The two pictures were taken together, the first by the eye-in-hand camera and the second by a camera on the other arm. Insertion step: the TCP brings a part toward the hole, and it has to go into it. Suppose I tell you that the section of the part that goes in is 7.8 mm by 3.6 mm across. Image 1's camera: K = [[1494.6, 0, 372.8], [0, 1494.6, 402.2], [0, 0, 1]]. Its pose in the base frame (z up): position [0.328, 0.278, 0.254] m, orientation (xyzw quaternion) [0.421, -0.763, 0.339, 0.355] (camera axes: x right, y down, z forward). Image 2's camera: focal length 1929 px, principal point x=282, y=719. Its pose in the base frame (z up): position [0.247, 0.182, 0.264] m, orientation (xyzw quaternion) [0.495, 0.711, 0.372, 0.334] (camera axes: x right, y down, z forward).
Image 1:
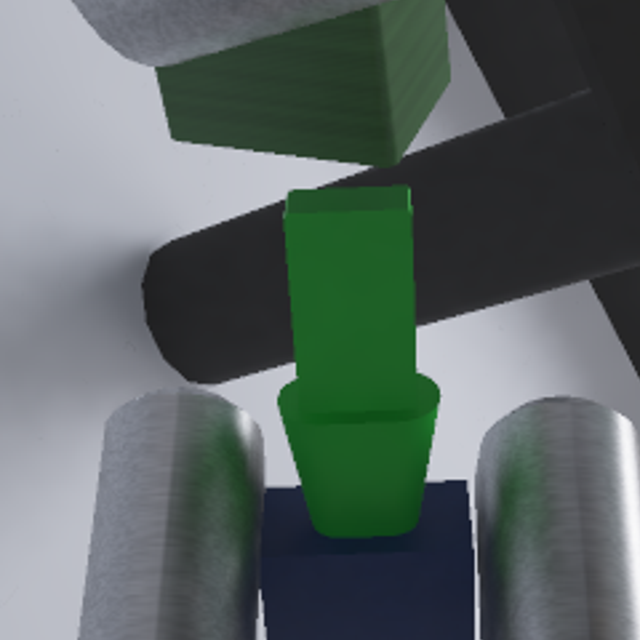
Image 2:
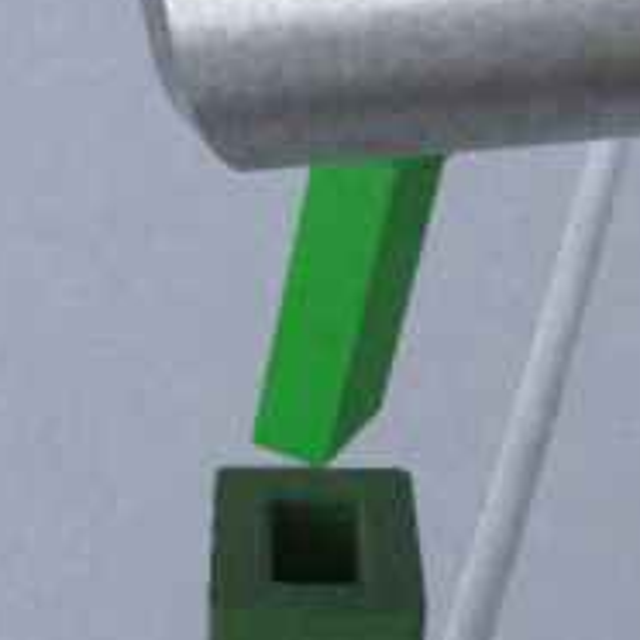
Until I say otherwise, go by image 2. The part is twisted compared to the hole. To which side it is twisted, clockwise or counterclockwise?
Clockwise
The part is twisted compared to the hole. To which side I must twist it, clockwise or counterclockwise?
Counterclockwise
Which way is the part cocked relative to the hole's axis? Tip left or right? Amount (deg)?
left, 10.5°
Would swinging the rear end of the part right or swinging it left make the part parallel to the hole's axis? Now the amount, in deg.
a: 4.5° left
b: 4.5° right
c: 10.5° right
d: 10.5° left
d
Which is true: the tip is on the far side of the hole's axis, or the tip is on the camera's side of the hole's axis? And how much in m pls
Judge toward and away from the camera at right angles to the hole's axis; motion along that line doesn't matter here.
camera's side, 0.0014 m
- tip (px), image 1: x=347, y=199
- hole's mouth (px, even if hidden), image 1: x=311, y=107
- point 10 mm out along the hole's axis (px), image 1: x=333, y=243
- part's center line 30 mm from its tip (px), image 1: x=369, y=579
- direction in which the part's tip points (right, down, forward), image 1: [-0.04, -0.84, -0.54]
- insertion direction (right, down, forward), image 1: [-0.11, -0.73, -0.67]
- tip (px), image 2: x=317, y=428
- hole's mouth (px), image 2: x=315, y=535
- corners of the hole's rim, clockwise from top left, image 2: x=271, y=493, x=356, y=494, x=362, y=580, x=271, y=579
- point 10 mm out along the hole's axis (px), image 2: x=321, y=344
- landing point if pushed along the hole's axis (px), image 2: x=313, y=549
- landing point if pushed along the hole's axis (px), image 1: x=334, y=108
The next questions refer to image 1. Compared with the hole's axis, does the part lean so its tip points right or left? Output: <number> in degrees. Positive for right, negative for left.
4.7
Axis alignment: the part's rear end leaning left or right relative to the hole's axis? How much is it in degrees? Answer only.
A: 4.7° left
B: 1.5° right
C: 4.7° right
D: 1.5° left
A
